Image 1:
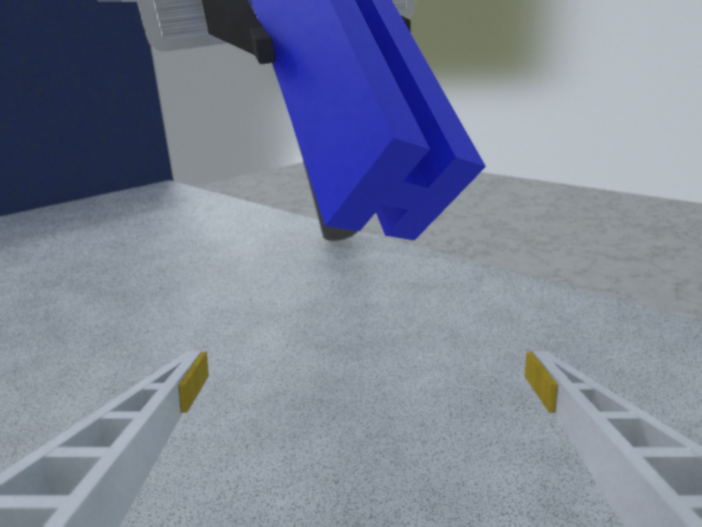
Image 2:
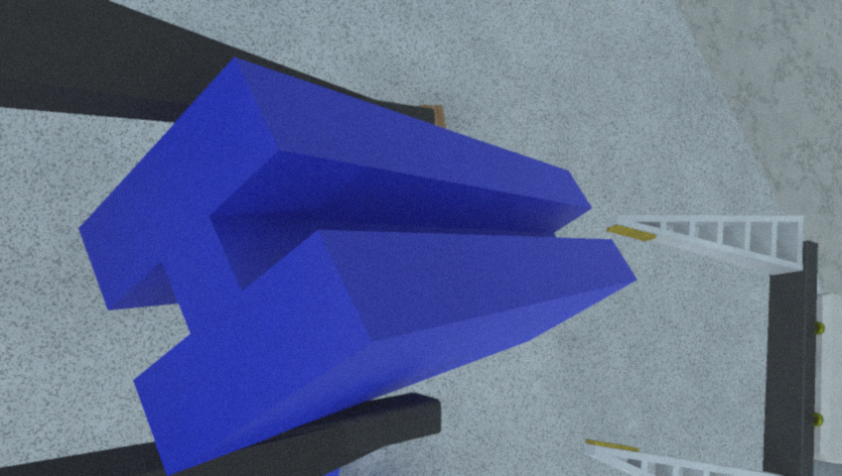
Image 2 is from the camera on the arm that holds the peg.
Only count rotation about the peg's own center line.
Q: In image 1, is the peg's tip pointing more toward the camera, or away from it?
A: toward
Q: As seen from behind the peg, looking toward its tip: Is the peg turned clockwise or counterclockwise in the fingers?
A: counterclockwise
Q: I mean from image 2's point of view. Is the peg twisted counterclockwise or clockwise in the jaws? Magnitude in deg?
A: 30 degrees counterclockwise
